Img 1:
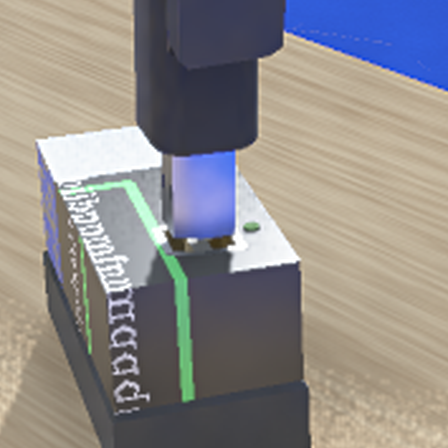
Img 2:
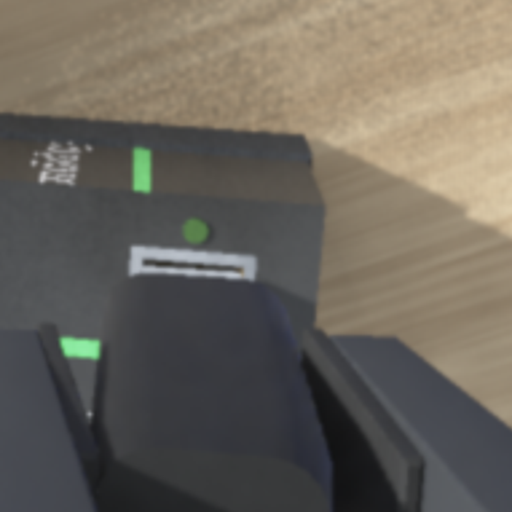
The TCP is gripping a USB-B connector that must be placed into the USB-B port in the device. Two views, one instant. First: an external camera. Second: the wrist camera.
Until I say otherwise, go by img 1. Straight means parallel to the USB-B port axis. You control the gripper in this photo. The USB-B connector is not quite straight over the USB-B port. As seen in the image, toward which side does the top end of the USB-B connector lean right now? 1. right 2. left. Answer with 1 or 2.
1
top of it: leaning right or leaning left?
right
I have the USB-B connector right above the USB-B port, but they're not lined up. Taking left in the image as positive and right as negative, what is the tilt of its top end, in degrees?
-2.4°
